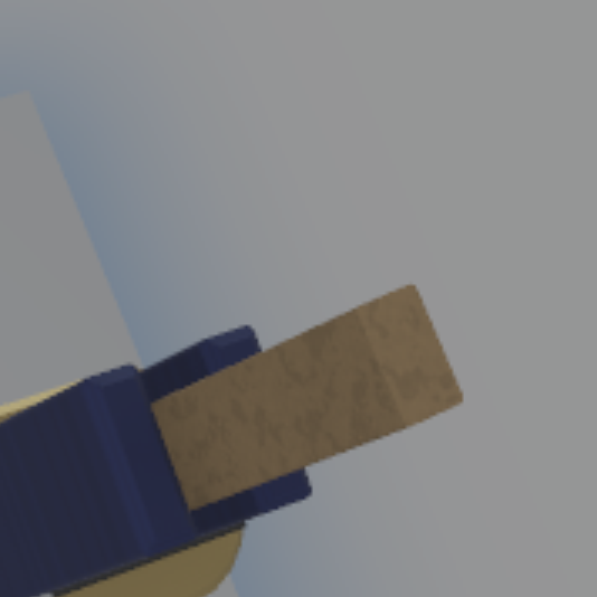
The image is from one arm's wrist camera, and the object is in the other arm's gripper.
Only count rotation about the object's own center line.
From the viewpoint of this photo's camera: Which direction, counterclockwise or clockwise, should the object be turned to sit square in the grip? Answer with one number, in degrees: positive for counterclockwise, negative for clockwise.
-4.1
